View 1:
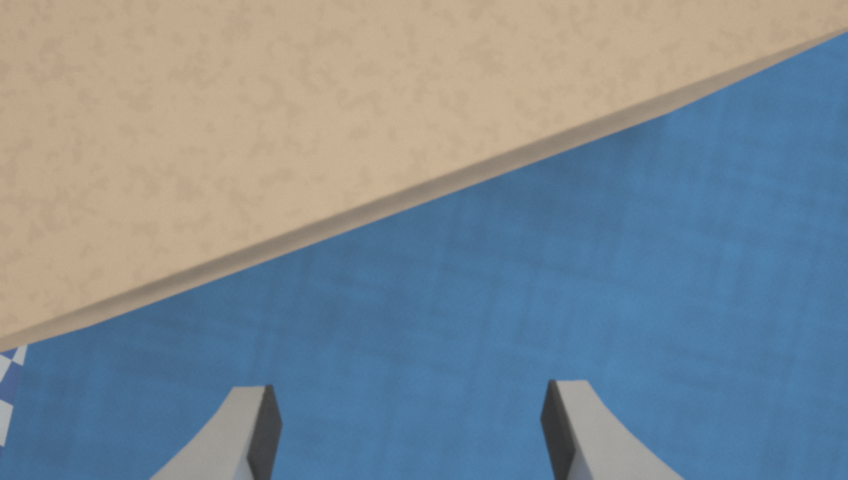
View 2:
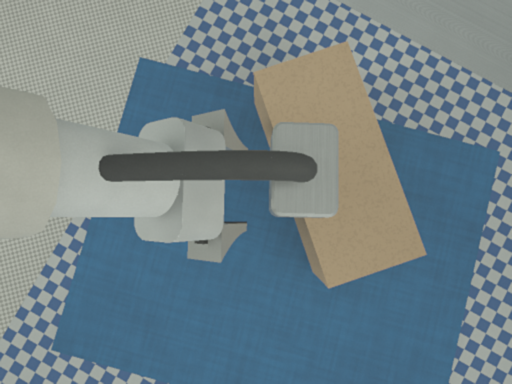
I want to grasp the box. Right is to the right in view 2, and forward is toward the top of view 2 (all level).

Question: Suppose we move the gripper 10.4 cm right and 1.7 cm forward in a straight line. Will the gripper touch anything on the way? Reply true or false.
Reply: true
